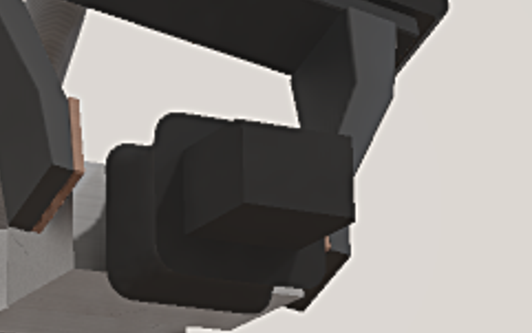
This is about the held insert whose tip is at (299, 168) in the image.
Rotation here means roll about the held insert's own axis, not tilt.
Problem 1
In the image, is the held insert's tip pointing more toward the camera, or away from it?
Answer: toward

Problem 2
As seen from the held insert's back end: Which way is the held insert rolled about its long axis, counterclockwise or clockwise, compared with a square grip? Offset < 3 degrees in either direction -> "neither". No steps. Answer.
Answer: clockwise

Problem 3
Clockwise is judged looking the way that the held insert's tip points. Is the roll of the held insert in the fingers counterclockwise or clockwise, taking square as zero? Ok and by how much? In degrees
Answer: clockwise, 8.9 degrees

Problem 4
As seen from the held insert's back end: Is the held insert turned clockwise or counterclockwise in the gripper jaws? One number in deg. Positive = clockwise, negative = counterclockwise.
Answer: 8.9
